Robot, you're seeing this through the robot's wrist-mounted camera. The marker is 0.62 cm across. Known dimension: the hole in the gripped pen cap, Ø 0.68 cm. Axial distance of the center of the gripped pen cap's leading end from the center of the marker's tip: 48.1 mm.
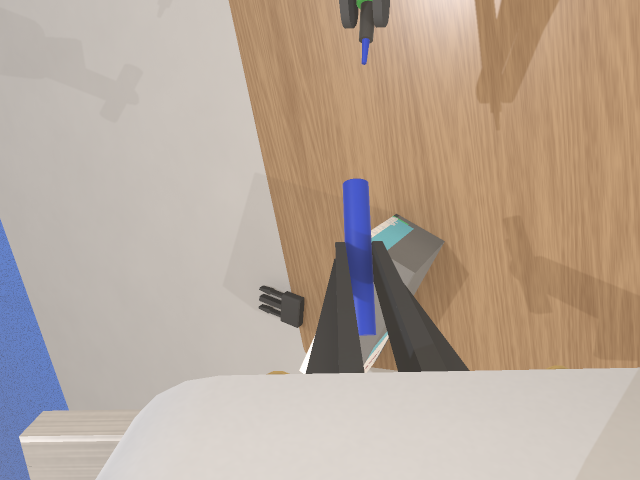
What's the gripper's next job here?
Swing the gripped pen cap's rear end 6.3° left and 10.9° away from the camera, pivoting on its leading end. Shift the gripped pen cap 3.1 mm away from the camera. Then push it straight on.
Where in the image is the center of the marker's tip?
[364, 63]
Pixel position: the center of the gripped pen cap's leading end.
[355, 183]
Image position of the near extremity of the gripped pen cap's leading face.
[355, 178]
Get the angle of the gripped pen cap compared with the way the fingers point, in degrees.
59.2°
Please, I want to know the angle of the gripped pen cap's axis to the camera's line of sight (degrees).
68.0°
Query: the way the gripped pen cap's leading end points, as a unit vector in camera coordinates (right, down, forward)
[-0.02, -0.97, 0.25]
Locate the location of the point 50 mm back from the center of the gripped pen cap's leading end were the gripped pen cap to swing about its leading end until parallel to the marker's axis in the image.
[345, 316]
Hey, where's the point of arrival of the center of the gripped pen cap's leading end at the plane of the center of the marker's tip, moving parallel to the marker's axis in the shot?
[364, 59]
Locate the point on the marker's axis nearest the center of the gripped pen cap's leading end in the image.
[354, 184]
